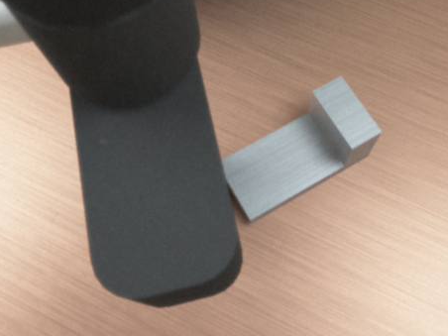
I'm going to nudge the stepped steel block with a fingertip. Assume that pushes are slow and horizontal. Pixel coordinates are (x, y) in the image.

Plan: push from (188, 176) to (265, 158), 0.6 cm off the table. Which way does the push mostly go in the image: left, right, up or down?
right

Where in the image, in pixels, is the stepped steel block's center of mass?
(312, 145)

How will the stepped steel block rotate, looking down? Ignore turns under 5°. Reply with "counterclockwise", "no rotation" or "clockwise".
no rotation
